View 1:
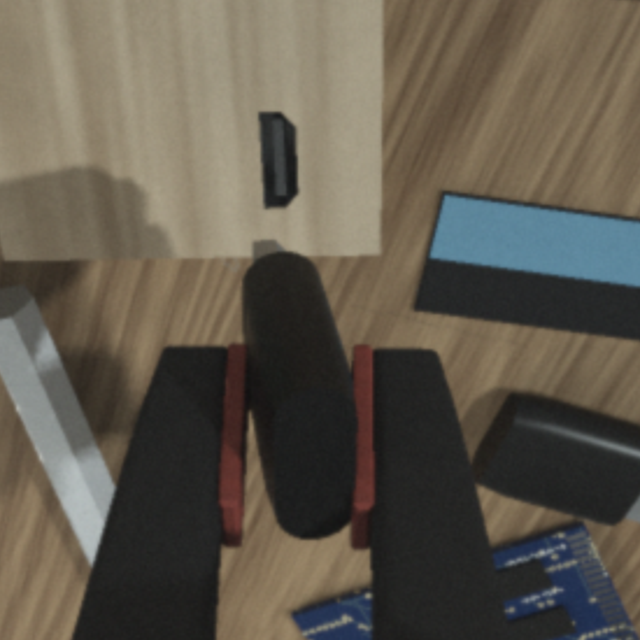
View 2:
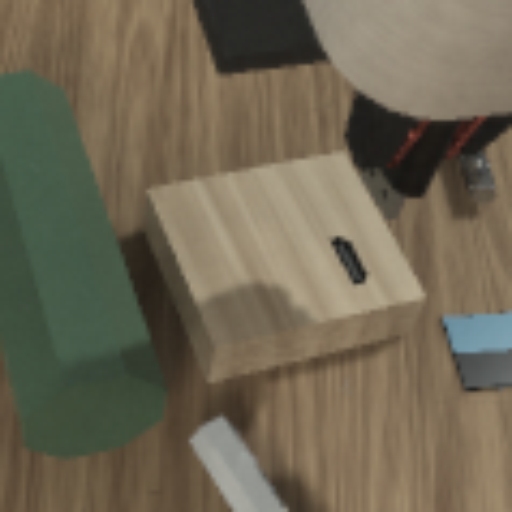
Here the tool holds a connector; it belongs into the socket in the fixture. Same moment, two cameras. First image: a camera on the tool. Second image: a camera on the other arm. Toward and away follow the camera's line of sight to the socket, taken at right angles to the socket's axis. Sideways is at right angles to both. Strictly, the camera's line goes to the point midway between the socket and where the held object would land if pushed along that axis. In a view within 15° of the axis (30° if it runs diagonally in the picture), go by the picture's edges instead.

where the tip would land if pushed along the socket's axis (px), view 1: (279, 184)
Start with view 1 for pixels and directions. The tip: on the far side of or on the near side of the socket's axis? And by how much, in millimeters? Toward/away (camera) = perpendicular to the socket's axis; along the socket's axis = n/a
3.4 mm to the far side
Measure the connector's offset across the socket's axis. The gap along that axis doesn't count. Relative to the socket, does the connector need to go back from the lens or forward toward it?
Forward toward the lens, 3.4 mm.
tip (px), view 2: (380, 198)
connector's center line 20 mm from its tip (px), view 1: (294, 380)
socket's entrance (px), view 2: (350, 259)
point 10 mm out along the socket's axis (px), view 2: (359, 233)
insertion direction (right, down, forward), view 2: [-0.03, 0.49, 0.87]
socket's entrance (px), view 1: (279, 161)
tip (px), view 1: (271, 291)
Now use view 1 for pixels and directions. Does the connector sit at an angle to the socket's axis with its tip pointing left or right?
left
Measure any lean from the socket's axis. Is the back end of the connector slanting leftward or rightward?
It slants rightward.
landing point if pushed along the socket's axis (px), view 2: (355, 271)
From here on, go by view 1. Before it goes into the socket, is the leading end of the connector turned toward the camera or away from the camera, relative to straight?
away
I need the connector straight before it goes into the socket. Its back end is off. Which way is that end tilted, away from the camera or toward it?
Toward the camera.
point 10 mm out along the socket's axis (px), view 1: (276, 198)
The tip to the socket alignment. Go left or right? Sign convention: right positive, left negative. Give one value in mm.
-0.3
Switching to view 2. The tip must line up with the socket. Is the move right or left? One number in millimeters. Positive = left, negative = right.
2.1
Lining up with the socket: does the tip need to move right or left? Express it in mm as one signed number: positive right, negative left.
-2.1
